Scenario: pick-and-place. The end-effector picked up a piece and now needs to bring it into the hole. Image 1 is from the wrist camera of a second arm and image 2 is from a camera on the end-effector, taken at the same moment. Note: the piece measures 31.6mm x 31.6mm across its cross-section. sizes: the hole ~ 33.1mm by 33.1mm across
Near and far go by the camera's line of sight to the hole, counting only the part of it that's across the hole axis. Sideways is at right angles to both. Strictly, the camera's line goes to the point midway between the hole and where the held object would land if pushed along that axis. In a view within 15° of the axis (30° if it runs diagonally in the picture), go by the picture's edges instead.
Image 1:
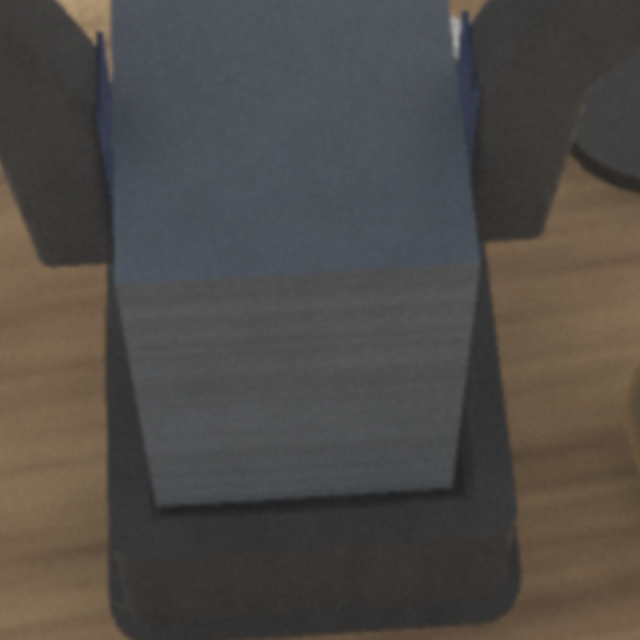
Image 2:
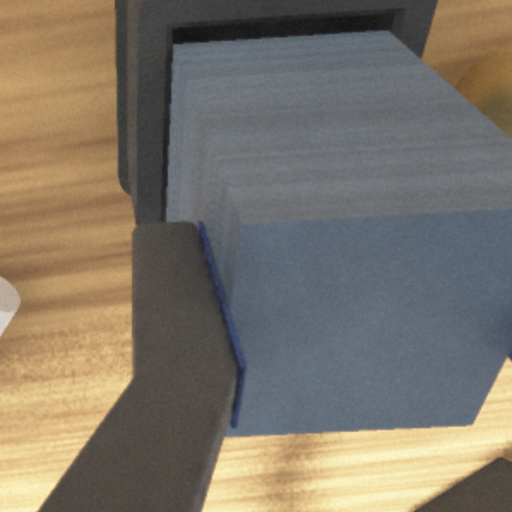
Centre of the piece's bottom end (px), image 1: (295, 364)
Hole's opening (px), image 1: (304, 364)
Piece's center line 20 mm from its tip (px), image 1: (292, 276)
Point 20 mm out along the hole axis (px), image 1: (301, 277)
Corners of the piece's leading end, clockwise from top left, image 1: (149, 249), (425, 233), (451, 487), (156, 506)
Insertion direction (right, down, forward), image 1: [-0.01, 0.51, 0.86]
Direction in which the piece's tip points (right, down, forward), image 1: [-0.01, 0.51, 0.86]
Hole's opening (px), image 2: (270, 127)
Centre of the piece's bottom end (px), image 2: (266, 136)
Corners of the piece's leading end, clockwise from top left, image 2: (173, 44), (388, 30), (343, 213), (165, 223)
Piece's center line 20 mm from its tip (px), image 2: (299, 200)
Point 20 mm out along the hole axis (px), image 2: (304, 188)
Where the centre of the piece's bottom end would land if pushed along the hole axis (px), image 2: (263, 132)
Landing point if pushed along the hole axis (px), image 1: (296, 371)
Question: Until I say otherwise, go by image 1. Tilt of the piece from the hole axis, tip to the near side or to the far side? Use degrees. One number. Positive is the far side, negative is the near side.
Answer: 0
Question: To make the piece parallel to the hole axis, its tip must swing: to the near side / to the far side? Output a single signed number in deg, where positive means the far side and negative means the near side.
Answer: 0
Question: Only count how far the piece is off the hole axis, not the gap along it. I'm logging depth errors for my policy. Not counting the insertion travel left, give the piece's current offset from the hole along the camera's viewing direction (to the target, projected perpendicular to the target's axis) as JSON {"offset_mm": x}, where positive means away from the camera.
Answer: {"offset_mm": -0.8}
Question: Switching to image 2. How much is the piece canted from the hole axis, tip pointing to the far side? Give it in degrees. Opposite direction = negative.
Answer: 0
